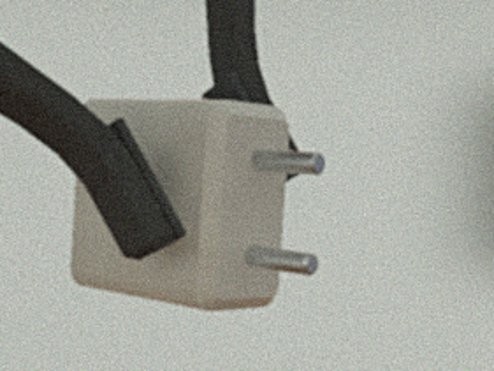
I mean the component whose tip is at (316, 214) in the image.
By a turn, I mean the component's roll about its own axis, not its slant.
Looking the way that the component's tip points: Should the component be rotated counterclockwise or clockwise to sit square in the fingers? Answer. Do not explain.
clockwise
